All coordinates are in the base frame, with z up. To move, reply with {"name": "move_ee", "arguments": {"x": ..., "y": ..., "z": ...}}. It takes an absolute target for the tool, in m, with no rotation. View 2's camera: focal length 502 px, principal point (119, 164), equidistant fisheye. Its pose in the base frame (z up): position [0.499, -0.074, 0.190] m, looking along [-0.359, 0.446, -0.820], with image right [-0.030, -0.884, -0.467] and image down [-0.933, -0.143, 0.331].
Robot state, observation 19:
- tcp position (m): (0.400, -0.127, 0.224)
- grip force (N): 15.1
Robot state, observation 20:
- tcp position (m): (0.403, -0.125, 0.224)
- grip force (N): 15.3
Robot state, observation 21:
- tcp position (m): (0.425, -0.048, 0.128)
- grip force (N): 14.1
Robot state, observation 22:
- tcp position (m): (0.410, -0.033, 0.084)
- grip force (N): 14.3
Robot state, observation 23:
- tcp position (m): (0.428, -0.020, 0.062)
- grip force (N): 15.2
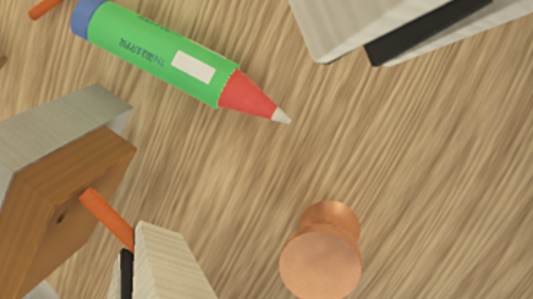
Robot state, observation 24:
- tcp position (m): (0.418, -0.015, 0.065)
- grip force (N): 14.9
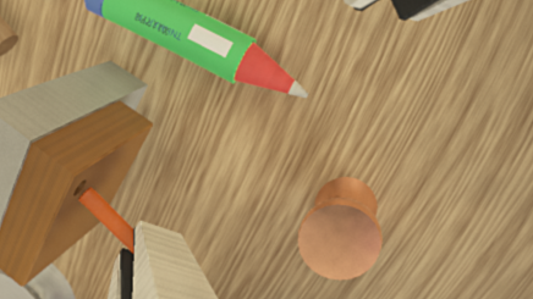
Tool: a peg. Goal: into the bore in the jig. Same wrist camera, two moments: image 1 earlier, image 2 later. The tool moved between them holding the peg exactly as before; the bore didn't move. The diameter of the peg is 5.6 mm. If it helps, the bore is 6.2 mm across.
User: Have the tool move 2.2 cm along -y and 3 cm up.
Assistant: {"name": "move_ee", "arguments": {"x": 0.418, "y": -0.037, "z": 0.095}}
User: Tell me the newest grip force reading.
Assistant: 14.9 N
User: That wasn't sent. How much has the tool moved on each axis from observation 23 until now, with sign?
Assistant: (-0.010, 0.005, 0.003)
